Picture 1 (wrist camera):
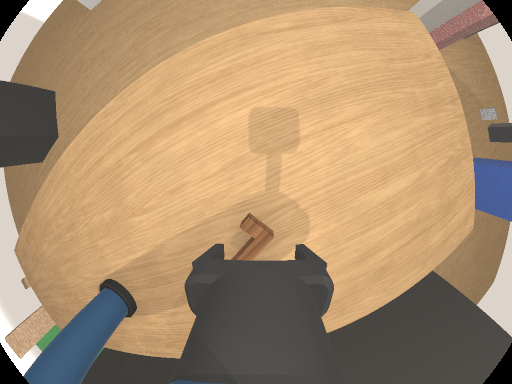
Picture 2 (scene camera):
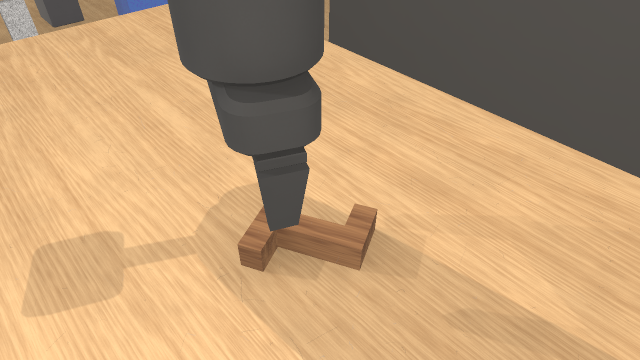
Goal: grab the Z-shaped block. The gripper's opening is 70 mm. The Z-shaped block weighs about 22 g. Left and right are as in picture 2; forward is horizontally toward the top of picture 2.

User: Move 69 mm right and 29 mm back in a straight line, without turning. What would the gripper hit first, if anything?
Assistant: Nothing
